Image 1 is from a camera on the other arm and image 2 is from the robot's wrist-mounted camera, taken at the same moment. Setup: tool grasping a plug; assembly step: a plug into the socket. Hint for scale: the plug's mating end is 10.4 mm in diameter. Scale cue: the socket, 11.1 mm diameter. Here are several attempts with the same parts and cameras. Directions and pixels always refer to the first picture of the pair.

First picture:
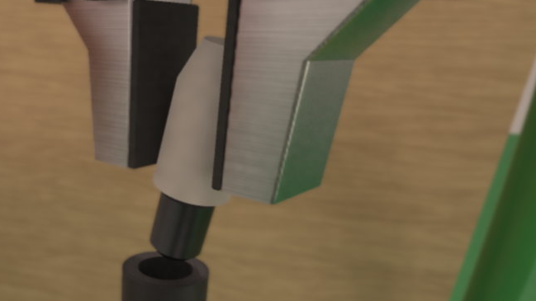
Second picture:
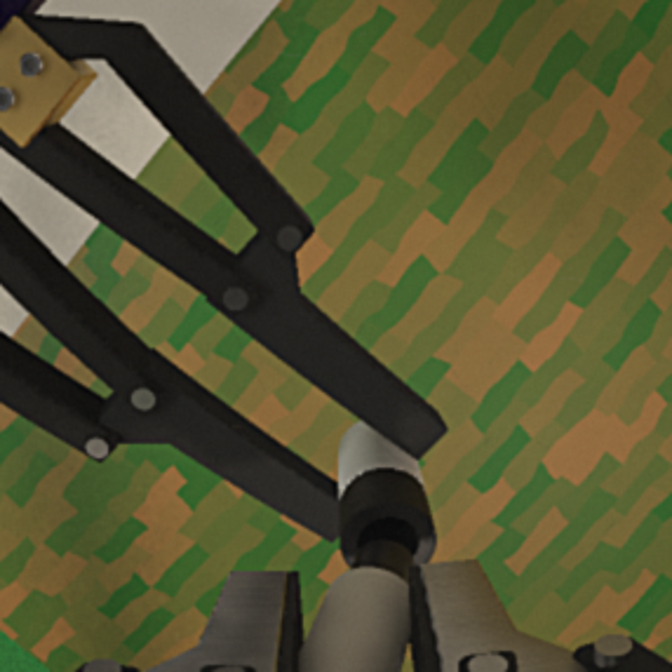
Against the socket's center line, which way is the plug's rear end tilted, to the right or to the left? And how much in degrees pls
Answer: 10 degrees right
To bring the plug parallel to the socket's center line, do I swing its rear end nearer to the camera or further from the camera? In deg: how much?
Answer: 8 degrees further
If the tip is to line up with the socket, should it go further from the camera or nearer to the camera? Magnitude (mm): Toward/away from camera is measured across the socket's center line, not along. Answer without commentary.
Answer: 0.7 mm nearer
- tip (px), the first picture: (173, 250)
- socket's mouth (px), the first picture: (165, 267)
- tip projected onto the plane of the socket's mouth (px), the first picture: (172, 266)

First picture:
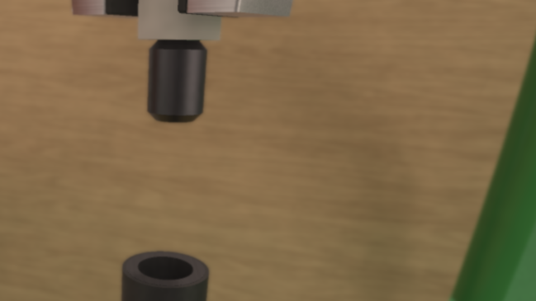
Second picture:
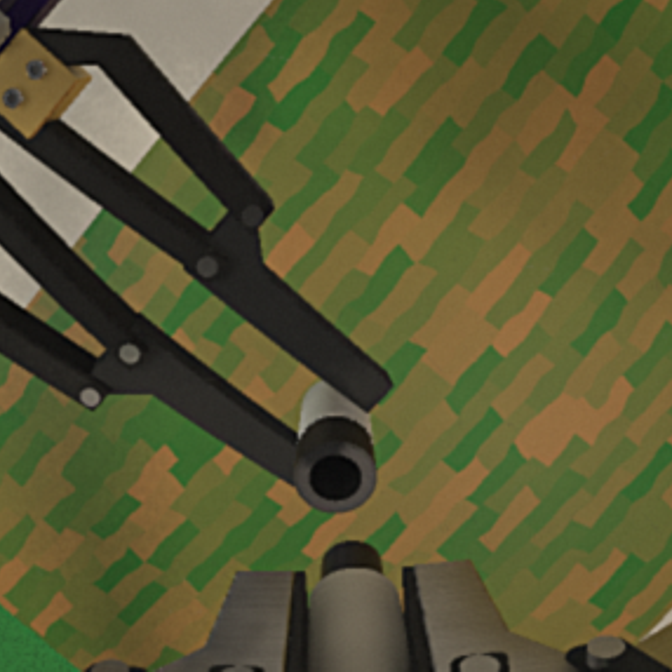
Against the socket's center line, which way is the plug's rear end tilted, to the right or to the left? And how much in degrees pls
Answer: 1 degree left
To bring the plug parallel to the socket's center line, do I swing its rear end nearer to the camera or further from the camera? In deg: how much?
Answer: 1 degree nearer
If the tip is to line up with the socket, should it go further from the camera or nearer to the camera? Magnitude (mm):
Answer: 4.2 mm nearer
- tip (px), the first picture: (174, 120)
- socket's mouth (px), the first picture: (165, 267)
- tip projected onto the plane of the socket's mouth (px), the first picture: (166, 259)

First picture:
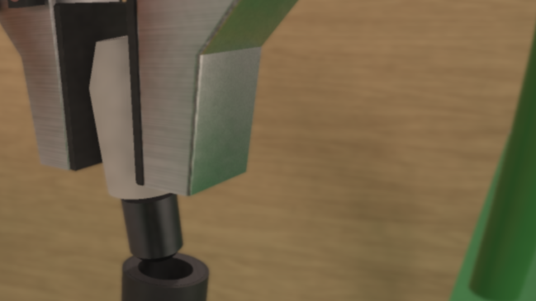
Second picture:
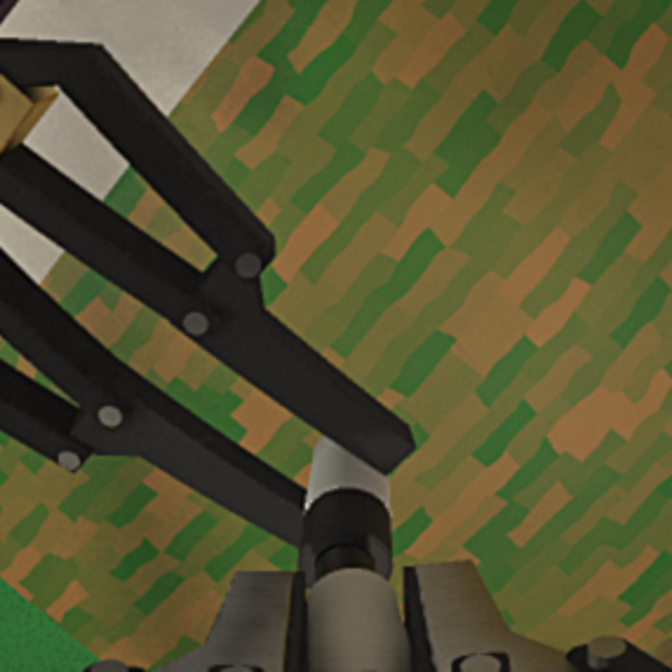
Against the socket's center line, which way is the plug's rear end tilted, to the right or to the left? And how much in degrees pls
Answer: 10 degrees left
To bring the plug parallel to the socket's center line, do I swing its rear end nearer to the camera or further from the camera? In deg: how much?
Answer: 3 degrees further
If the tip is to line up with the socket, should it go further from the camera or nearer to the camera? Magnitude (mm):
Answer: 1.9 mm further
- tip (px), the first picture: (157, 253)
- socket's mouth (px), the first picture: (165, 267)
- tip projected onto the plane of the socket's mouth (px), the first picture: (156, 271)
